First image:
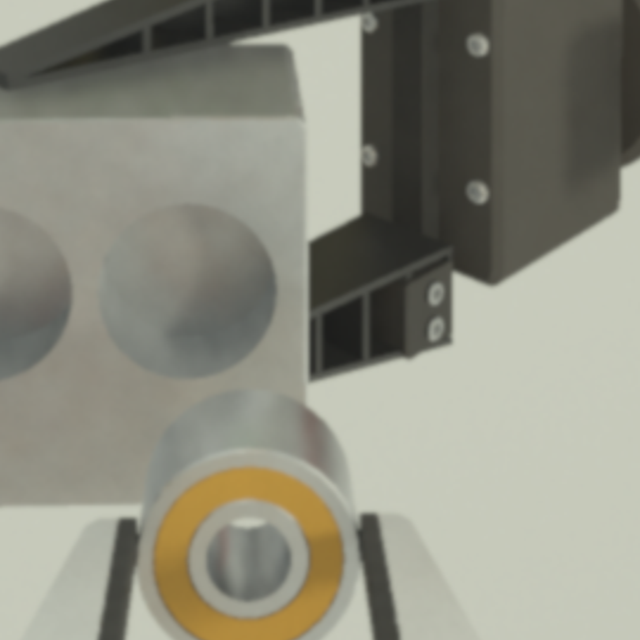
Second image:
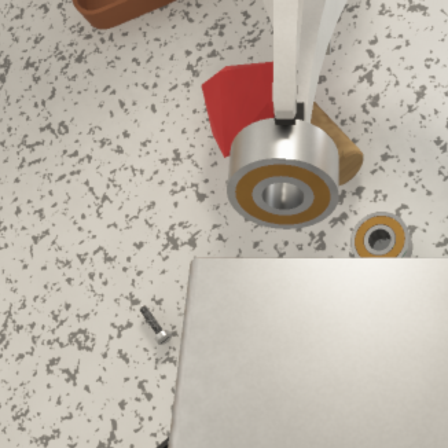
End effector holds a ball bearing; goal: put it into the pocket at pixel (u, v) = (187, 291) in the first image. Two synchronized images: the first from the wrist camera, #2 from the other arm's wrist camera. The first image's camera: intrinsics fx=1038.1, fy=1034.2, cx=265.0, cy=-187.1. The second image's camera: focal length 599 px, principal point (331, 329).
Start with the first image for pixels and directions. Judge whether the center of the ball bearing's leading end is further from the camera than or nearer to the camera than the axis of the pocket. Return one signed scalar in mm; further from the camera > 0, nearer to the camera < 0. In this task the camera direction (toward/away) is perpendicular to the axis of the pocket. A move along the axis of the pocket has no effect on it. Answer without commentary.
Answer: 13.8

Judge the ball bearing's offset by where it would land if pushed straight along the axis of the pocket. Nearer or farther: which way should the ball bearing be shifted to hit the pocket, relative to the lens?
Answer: Nearer

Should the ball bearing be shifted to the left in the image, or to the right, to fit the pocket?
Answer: It should be shifted to the left.
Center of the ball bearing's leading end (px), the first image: (248, 489)
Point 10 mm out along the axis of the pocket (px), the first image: (183, 328)
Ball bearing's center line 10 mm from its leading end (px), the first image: (248, 548)
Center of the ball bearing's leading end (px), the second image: (283, 196)
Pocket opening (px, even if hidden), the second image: (345, 298)
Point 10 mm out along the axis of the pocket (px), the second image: (344, 261)
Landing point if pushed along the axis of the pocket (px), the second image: (279, 278)
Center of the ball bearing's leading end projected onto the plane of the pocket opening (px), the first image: (247, 386)
